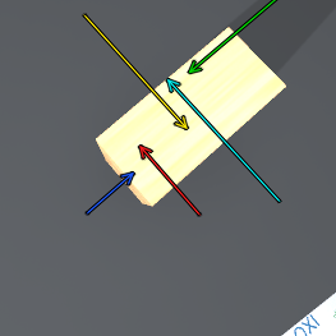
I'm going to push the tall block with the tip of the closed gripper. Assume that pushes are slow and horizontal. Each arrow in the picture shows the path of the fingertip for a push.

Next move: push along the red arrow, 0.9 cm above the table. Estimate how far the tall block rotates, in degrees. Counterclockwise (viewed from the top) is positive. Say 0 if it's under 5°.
-27
